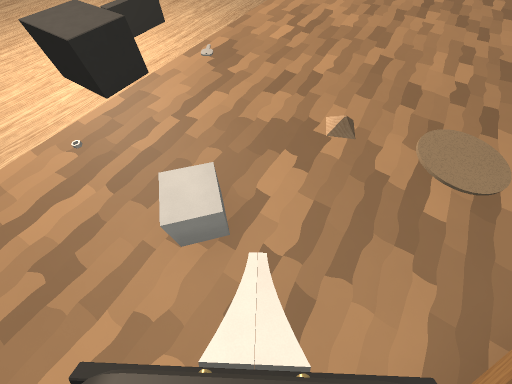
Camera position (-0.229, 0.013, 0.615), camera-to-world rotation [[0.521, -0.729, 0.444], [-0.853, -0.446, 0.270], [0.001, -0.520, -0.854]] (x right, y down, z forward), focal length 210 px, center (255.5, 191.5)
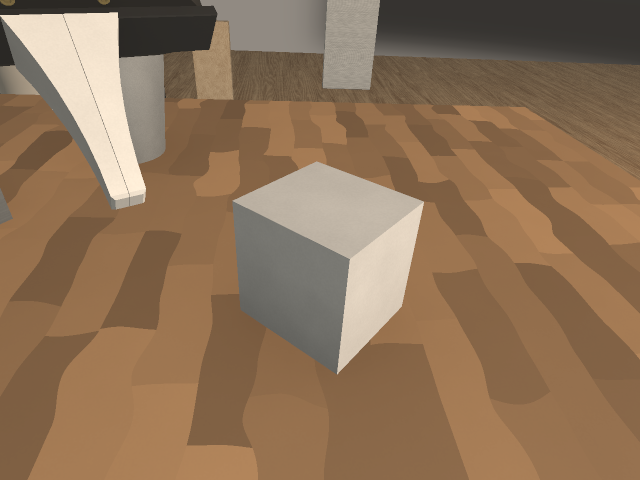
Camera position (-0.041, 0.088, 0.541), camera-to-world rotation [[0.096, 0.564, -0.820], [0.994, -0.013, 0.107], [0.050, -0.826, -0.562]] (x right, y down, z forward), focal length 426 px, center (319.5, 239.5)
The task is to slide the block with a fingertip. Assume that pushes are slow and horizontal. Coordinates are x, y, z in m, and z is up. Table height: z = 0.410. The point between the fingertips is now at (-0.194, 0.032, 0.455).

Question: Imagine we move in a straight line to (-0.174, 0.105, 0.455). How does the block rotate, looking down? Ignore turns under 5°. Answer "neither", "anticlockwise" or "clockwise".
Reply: anticlockwise
